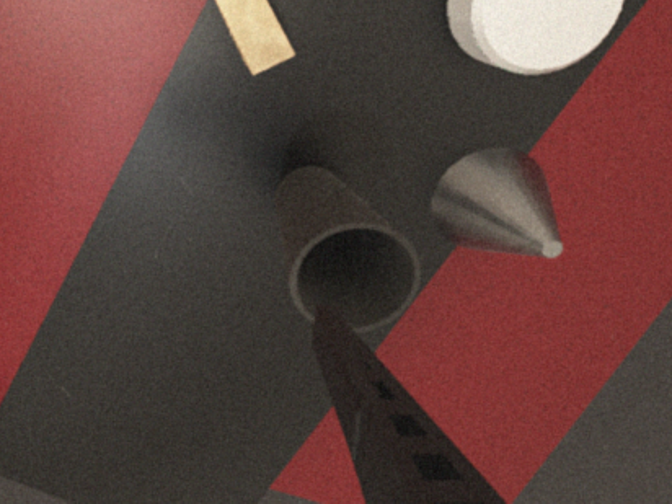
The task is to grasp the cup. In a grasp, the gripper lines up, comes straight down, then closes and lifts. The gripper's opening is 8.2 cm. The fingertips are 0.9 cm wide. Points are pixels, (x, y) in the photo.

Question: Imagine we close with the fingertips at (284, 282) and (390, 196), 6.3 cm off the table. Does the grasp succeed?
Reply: Yes.
